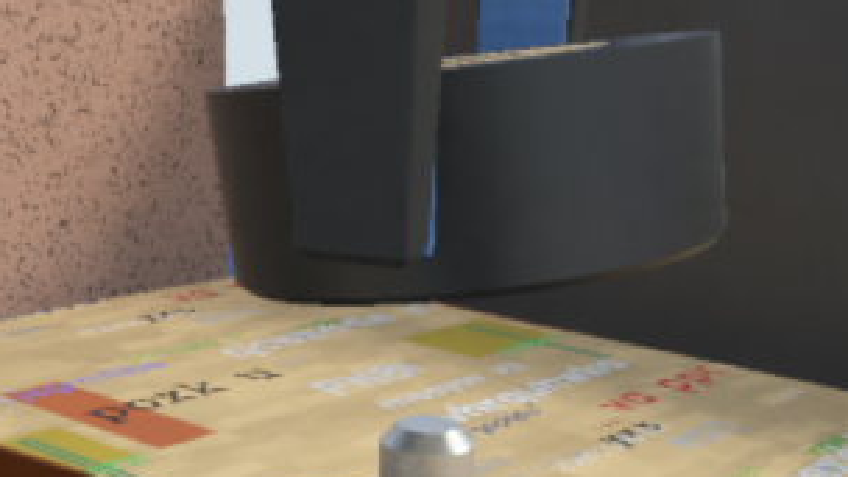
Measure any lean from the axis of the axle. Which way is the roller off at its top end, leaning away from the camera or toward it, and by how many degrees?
Away from the camera, 2°

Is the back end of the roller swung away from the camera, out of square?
Yes

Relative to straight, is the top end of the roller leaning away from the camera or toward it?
It leans 2 degrees away from the camera.

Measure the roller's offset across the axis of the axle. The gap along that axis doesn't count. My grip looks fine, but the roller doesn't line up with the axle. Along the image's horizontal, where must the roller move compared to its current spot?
To the left of it.

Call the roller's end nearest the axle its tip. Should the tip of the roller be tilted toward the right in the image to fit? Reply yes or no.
no

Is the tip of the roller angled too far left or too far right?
Too far right

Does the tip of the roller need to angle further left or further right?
Further left
